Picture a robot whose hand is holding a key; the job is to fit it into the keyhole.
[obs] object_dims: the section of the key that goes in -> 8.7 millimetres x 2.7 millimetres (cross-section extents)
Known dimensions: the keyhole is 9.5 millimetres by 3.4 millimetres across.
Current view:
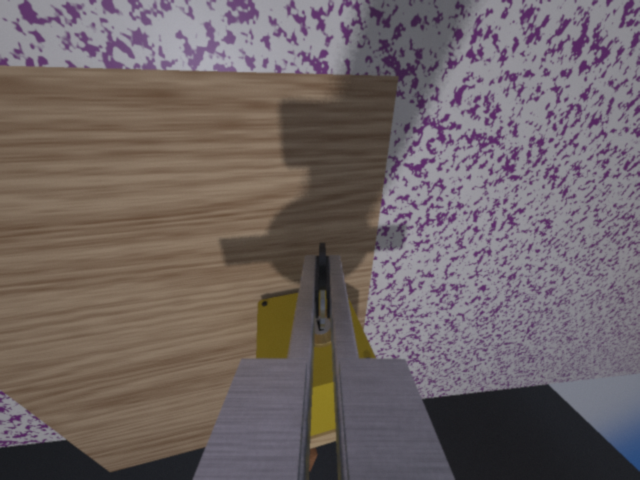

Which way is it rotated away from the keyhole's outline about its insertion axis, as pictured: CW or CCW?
CW

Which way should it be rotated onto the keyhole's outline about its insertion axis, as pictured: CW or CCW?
CCW

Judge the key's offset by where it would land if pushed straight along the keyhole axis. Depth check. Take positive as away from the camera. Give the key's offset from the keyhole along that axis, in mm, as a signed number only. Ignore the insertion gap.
-3.3

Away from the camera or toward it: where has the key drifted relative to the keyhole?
Toward it

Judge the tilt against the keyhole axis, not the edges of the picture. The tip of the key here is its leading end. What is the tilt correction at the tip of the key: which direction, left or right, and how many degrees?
Right, 3°

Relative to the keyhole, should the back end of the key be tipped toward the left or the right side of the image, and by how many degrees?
Toward the left side, 3 degrees

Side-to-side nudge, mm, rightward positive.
-1.7 mm

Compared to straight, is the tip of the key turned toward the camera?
Yes

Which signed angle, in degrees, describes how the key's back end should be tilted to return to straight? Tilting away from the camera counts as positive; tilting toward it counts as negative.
-10°
